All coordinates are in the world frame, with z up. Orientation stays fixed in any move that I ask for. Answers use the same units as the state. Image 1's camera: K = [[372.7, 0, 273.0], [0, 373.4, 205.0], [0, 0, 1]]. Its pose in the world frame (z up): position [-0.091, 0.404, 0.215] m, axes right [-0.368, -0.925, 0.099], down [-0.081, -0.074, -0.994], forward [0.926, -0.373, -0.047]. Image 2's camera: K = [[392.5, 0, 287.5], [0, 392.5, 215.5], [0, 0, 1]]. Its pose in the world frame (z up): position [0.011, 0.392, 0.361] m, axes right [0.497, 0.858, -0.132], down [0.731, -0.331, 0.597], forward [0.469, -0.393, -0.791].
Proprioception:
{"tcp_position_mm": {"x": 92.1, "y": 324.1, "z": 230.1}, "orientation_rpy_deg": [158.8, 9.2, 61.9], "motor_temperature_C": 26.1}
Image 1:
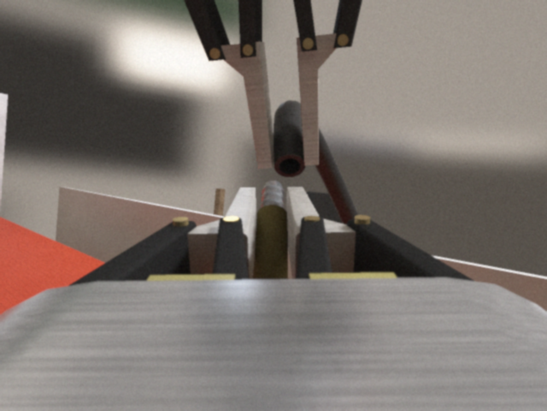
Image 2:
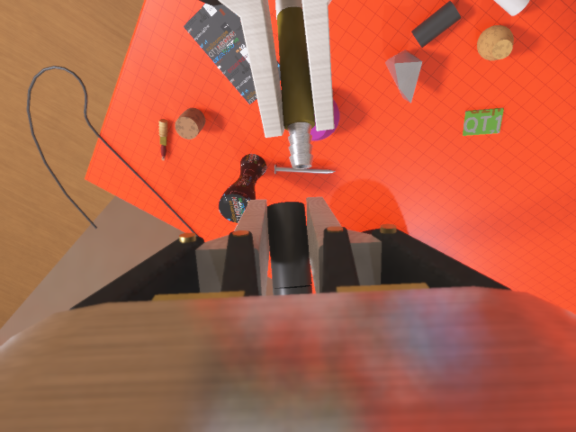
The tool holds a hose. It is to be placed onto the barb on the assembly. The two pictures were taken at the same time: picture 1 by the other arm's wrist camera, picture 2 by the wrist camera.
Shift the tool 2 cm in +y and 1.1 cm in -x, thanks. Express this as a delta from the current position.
{"x": -11.0, "y": 20.0, "z": 0.0}
